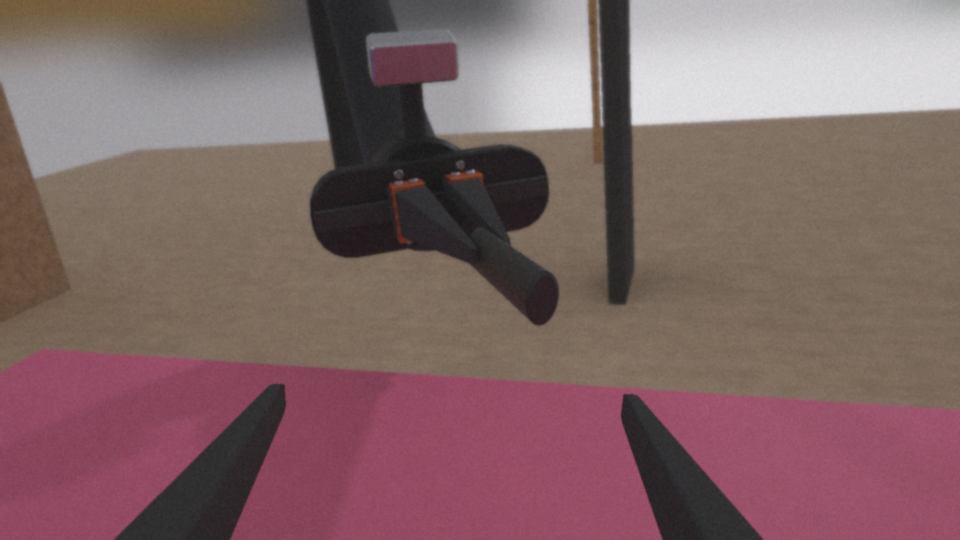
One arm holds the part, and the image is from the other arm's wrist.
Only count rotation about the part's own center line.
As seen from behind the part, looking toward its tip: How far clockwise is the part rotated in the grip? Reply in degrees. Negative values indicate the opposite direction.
-14
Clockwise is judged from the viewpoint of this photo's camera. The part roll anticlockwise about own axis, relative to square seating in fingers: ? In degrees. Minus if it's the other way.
-14
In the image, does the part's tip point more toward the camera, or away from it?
Toward
